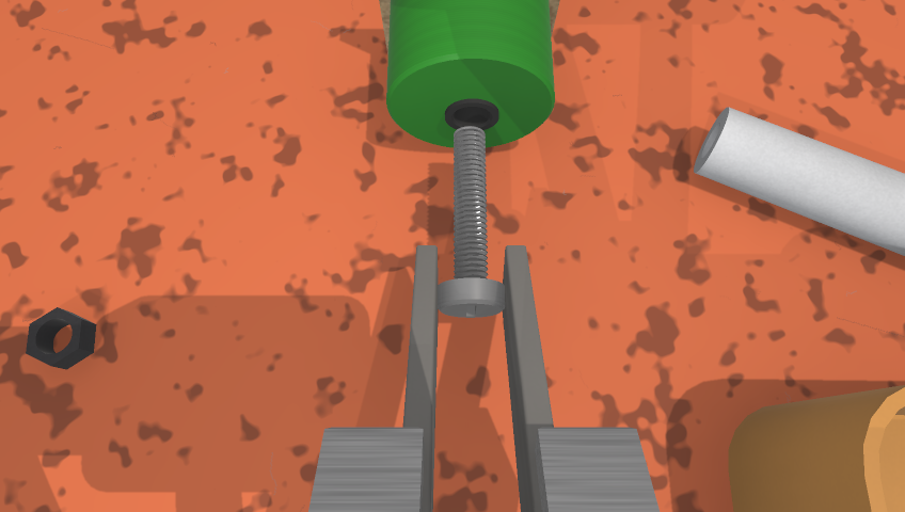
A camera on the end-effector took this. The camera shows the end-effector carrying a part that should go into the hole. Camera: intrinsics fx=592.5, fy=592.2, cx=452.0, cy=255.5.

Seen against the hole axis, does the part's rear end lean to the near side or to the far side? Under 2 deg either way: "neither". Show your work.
Tip at (469, 133)
30 mm back along its center line: (470, 248)
If it were straight, that would be at (470, 248)
The difference has a component of 0.0 px to the near side
At about 1.43 px/mm, that's 0.0 / 1.43 = 0.0 mm
Its rear end leans asin(0.0 / 30) = 0° that way
Answer: neither

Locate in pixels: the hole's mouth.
(471, 118)

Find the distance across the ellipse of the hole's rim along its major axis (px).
36

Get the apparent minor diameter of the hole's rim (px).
20

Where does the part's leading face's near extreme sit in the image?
(469, 125)

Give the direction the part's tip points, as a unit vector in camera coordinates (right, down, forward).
[0.00, -0.95, 0.32]

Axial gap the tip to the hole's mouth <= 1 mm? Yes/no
No

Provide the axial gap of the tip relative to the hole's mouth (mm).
5.3

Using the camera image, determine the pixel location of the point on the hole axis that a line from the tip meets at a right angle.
(472, 136)

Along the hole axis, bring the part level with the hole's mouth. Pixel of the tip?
(469, 115)
